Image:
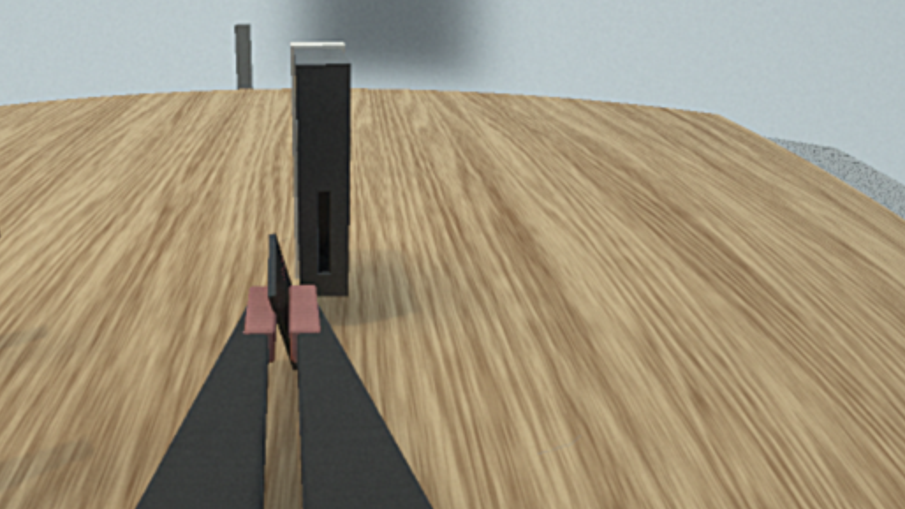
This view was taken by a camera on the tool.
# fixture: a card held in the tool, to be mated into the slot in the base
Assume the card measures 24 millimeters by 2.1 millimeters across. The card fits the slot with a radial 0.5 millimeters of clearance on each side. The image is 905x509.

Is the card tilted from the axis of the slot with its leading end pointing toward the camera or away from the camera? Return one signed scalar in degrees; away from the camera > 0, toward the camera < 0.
-4.8
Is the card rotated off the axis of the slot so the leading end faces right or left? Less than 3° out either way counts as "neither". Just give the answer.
neither
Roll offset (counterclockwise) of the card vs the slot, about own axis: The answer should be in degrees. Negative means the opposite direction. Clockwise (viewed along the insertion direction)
13.9
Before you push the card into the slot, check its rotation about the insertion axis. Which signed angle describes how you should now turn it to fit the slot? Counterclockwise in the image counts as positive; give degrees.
-13.9°
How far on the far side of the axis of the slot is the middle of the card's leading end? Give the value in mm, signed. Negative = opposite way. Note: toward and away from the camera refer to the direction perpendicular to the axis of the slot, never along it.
9.3
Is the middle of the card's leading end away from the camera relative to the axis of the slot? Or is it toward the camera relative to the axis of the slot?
away
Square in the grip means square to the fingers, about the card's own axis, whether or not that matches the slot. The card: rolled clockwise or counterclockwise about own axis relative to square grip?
counterclockwise
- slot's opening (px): (323, 233)
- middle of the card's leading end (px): (283, 268)
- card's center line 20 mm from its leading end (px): (284, 307)
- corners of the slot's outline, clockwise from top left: (318, 192), (329, 192), (329, 273), (318, 273)
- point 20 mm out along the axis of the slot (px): (327, 263)
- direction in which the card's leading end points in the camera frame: [-0.02, -0.55, 0.83]
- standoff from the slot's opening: 2.5 mm
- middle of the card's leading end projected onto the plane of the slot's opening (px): (283, 265)
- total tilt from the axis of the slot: 4.8°
